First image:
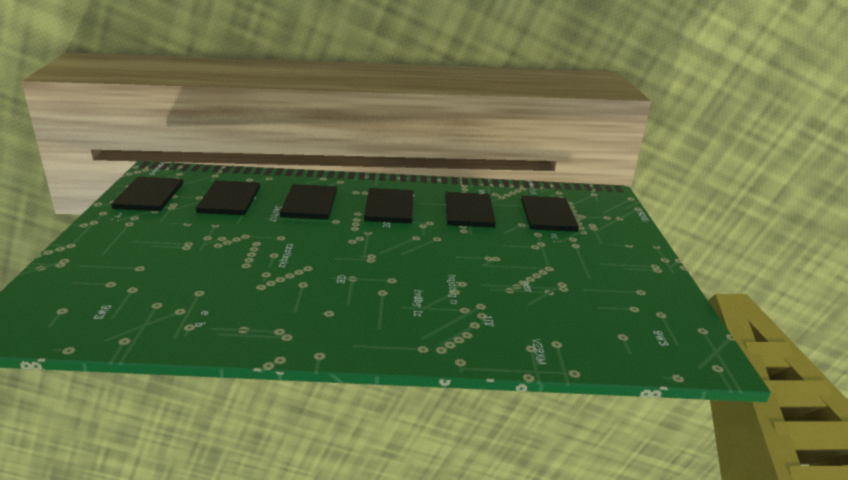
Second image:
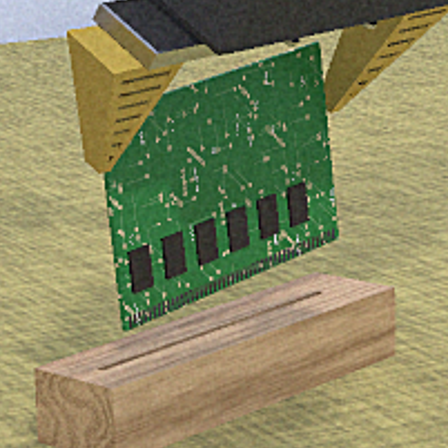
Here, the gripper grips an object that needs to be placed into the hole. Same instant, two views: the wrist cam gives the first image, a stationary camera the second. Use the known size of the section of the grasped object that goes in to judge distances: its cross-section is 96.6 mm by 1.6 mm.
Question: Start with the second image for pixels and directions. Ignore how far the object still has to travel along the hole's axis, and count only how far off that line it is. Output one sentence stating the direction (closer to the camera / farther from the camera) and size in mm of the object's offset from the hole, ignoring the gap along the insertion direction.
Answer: The object is 9.8 mm farther from the camera.
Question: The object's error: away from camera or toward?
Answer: Away from the camera.
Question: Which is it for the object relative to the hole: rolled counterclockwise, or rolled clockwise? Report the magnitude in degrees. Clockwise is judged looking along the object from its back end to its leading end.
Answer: 0°
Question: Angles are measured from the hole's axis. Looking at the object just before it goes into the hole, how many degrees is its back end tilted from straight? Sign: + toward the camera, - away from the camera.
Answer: +2°
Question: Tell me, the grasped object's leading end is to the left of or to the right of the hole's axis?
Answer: Right
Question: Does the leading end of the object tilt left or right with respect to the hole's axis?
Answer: Right
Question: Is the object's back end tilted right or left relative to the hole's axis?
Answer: Left
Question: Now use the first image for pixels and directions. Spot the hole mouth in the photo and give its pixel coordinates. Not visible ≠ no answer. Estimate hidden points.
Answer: (329, 160)
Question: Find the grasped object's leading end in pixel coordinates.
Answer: (384, 176)
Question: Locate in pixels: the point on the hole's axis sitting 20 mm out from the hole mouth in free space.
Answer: (323, 204)
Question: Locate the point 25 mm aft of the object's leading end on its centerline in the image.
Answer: (376, 234)
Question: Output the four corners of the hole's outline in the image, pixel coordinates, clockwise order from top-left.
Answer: (99, 149), (548, 160), (547, 171), (101, 160)
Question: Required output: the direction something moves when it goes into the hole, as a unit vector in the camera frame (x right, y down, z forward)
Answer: [-0.06, -0.51, 0.86]
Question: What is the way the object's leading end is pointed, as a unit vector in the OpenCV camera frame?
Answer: [0.01, -0.47, 0.88]
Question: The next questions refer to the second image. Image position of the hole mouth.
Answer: (216, 328)
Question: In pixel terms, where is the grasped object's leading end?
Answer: (236, 282)
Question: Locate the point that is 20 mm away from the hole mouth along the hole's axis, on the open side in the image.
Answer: (214, 261)
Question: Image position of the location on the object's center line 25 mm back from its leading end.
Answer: (227, 199)
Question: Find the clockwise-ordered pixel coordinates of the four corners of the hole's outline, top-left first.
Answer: (101, 367), (313, 292), (320, 294), (108, 368)
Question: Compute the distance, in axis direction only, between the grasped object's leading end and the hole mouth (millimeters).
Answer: 10.9
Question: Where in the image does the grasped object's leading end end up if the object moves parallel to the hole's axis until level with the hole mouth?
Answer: (237, 319)
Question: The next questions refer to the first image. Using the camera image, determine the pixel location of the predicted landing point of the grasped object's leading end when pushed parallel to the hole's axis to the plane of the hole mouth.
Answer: (383, 154)
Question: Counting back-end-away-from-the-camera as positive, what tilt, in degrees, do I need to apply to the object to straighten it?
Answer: 2 degrees
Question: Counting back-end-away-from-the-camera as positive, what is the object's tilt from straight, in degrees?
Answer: -2 degrees
